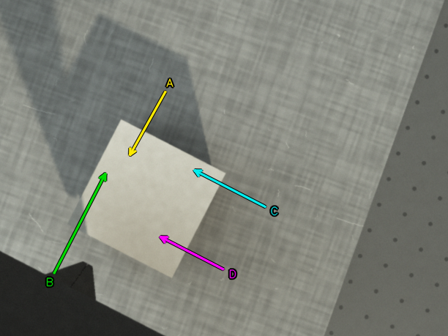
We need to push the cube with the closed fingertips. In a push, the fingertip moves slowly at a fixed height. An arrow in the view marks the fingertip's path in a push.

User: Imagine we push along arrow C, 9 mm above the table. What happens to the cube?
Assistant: It slides, and turns counterclockwise by about 20° (seen from above).
